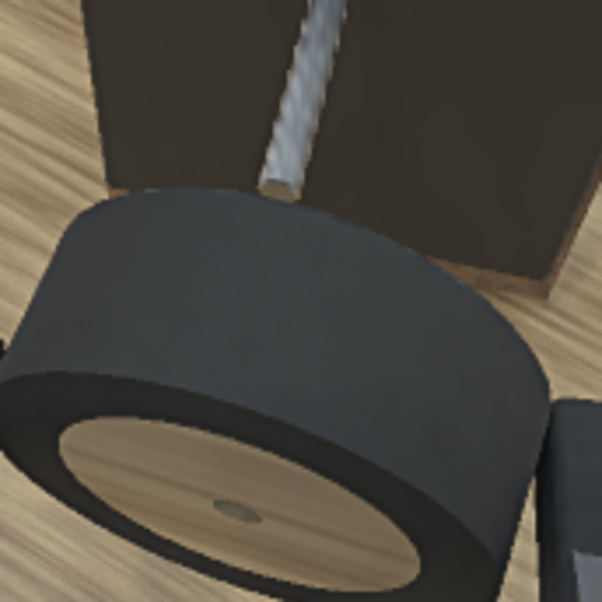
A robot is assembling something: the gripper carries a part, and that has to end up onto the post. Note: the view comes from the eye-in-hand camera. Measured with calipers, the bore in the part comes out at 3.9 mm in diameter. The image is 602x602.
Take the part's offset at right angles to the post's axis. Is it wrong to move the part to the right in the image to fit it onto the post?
Yes
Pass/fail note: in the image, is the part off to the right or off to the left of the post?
Off to the right
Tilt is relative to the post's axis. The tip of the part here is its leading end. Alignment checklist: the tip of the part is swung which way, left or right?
right
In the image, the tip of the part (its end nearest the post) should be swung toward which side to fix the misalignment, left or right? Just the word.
left
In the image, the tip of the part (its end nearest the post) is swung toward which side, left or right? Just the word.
right
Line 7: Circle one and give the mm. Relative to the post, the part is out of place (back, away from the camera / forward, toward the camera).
Forward, toward the camera, 1 mm
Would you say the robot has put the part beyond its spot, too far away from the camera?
No
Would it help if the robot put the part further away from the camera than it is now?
Yes
